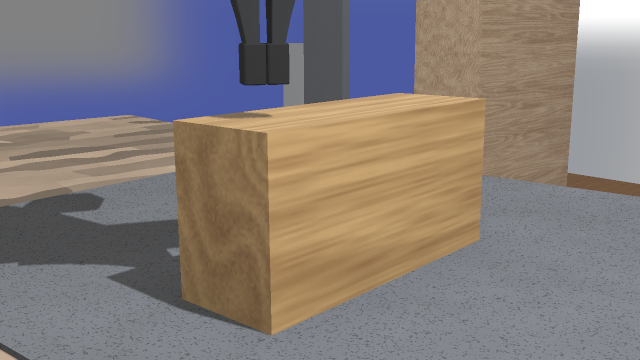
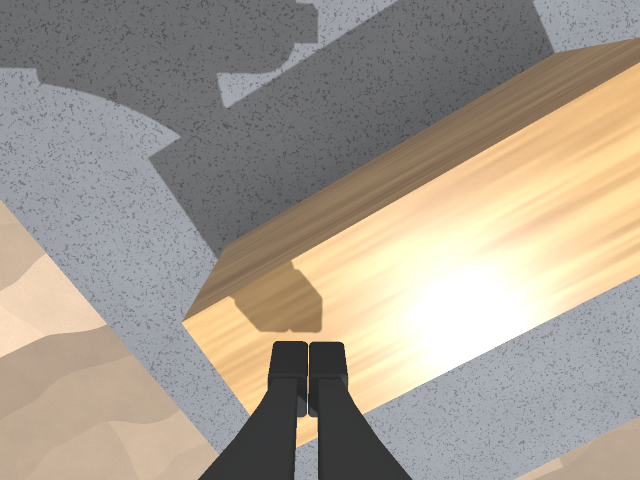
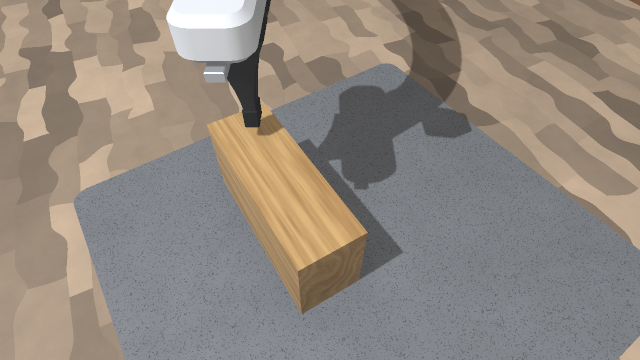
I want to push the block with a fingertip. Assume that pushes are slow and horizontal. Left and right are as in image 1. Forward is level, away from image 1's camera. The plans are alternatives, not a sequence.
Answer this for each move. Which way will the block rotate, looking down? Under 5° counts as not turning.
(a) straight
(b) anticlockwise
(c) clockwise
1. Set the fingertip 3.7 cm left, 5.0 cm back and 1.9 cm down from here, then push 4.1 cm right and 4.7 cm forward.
a
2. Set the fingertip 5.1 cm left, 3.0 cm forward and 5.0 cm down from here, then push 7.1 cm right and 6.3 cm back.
b
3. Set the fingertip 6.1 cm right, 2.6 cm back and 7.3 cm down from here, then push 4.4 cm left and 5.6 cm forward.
c
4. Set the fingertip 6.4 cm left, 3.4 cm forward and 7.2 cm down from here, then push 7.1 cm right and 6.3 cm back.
b
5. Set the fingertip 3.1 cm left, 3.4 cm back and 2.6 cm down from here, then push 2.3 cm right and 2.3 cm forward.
a
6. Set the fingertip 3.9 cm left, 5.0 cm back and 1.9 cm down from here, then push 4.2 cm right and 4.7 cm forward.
a
